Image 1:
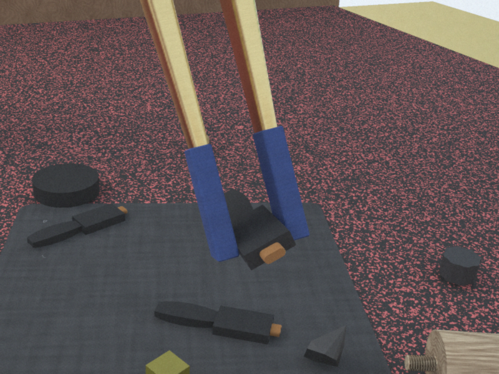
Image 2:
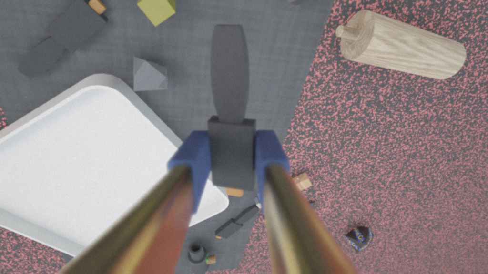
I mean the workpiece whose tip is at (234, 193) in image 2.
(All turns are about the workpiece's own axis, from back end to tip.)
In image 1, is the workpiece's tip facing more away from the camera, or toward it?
Toward
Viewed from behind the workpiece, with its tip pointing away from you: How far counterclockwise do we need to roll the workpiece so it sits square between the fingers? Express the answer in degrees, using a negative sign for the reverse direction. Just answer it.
14
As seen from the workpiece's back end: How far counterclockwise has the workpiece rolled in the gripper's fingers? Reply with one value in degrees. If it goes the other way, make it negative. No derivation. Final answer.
-14
